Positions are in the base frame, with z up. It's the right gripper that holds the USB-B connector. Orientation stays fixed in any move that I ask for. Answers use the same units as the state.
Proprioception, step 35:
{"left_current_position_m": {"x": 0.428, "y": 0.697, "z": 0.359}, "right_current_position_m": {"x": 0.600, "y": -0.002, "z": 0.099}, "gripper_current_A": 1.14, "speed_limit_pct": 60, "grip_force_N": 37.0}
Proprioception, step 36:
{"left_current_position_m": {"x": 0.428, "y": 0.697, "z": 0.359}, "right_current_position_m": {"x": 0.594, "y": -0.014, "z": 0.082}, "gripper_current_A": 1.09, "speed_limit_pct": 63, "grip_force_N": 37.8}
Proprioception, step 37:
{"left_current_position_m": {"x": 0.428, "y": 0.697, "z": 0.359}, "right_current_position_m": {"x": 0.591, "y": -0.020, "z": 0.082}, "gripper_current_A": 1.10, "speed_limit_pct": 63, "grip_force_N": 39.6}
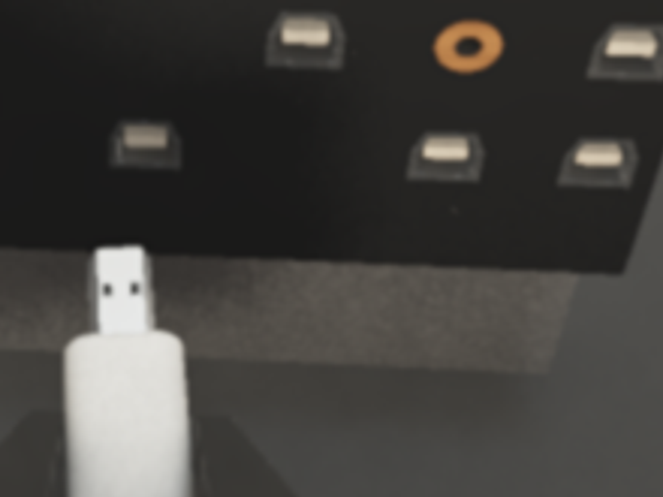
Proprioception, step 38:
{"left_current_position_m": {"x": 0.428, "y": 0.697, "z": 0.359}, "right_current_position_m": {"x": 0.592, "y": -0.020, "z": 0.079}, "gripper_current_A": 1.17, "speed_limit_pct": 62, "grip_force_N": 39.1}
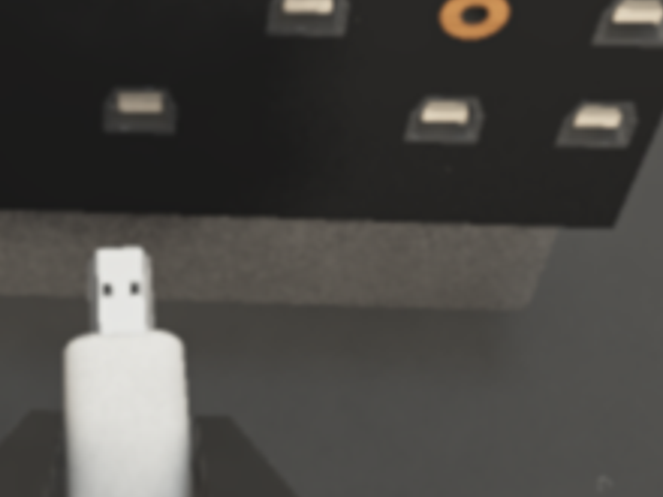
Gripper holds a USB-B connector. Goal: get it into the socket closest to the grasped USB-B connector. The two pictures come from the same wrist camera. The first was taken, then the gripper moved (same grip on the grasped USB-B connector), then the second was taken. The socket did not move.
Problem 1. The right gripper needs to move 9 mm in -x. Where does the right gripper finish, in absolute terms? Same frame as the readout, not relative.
{"x": 0.583, "y": -0.020, "z": 0.079}
